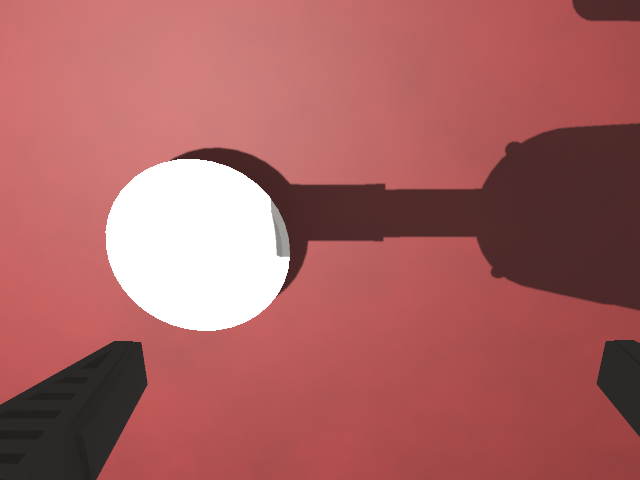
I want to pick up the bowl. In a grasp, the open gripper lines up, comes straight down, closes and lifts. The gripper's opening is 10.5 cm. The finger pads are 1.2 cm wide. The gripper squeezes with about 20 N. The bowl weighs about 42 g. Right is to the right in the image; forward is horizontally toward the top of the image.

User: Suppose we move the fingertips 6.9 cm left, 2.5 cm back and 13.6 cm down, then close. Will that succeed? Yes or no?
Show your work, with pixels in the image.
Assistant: Open fingertips: (106, 248) and (314, 247)
Their height above the table: 1.1 cm
Way in: clear.
The fingers overlap it by 1.6 cm from their tips.
Width at the pads: 8.5 cm
Once gripped, the pads press on it head-on.
Weight: about 42 g
Center of mass: (205, 239), 0.6 cm horizontally from the middle of where it's gripped
The pads can hold that.
Answer: Yes

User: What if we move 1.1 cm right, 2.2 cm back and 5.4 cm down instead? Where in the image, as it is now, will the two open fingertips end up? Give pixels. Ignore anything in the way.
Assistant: (236, 327) and (539, 326)
